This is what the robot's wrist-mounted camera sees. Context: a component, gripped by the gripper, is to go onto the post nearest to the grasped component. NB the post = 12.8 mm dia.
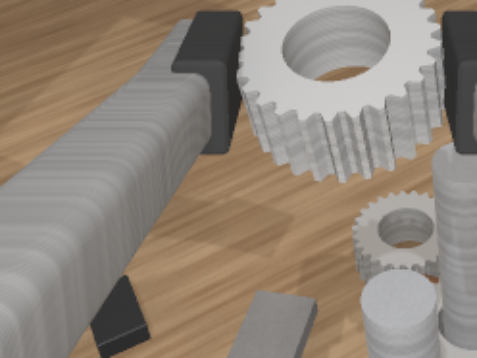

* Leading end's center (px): [348, 102]
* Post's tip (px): [398, 297]
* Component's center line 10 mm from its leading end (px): [339, 56]
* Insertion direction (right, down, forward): [0.11, 0.86, 0.50]
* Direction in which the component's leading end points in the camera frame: [0.15, 0.75, 0.64]
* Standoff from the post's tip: 38 mm
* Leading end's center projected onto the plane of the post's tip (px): [372, 281]

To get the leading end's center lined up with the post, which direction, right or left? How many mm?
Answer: Right, 4 mm

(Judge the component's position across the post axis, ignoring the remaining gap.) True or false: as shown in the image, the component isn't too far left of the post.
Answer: False

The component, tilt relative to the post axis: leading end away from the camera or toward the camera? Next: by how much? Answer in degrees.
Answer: Away, 10°

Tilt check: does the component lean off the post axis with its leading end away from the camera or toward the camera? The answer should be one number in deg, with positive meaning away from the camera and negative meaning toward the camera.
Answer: +10

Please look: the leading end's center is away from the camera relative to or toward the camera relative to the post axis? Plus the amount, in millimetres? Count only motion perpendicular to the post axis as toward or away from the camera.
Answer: Away, 4 mm

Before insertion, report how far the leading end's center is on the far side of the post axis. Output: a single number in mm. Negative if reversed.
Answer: +4

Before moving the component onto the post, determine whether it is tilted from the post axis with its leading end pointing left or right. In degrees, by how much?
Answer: Right, 3°

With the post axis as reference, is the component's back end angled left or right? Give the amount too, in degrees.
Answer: Left, 3°
